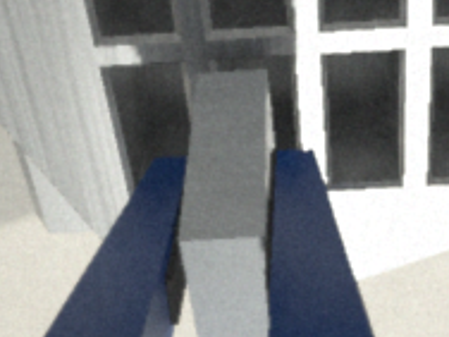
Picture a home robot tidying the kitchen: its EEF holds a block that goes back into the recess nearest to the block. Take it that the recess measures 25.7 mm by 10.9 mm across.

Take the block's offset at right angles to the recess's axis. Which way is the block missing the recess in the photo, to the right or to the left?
It's missing it to the left.
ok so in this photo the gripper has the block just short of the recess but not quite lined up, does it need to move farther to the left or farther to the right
farther to the right
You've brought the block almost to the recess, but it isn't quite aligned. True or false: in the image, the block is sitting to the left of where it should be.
True
